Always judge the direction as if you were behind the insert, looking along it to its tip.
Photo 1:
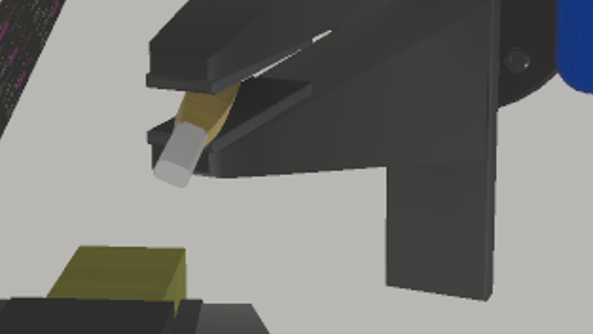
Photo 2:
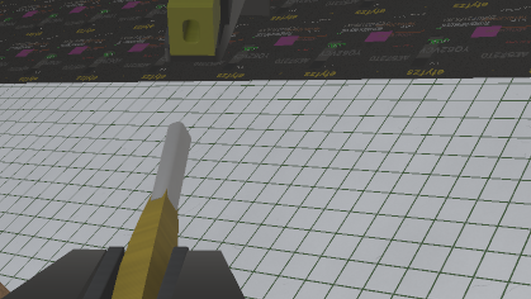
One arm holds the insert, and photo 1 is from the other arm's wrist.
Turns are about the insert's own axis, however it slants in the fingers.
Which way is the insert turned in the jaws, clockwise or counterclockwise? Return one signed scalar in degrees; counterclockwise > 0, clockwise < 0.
23

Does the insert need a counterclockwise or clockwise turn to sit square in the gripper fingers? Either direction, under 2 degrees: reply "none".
clockwise
